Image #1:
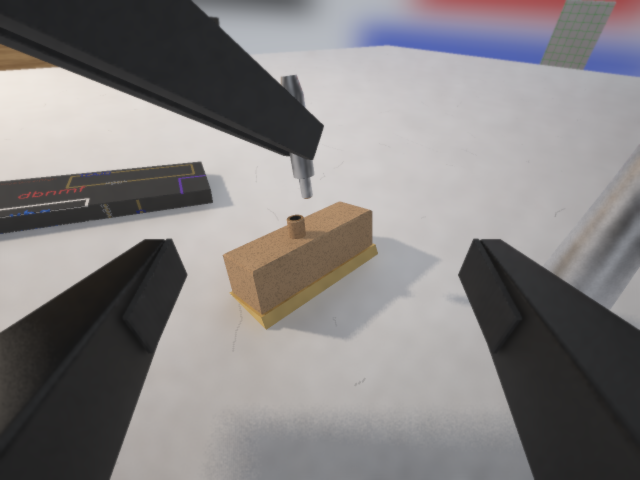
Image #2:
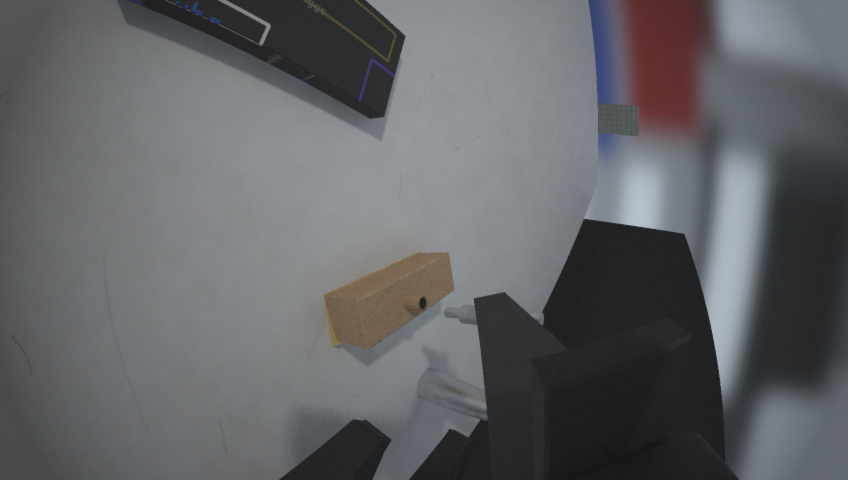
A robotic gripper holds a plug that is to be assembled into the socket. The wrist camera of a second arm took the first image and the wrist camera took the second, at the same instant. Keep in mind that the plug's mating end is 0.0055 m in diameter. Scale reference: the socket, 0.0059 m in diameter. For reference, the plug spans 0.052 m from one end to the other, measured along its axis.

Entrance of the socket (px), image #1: (295, 218)
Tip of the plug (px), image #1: (307, 197)
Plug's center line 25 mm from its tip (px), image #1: (299, 144)
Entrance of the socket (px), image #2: (422, 303)
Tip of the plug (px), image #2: (446, 312)
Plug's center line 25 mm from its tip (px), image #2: (488, 316)
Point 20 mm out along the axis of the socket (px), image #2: (455, 306)
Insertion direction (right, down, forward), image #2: [-0.80, 0.05, 0.59]
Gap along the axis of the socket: 10.8 mm
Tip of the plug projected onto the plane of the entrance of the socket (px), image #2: (429, 310)
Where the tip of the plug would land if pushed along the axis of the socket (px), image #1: (309, 218)
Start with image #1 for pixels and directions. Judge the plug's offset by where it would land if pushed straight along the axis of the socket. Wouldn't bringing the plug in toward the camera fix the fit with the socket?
No
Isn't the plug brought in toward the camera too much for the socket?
Yes
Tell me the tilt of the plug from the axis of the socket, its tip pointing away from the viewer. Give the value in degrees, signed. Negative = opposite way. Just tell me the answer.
1
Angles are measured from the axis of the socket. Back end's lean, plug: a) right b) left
b
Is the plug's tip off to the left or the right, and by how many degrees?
The right, 2°
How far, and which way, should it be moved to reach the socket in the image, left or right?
7.1 mm left
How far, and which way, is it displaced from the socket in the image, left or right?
7.1 mm right
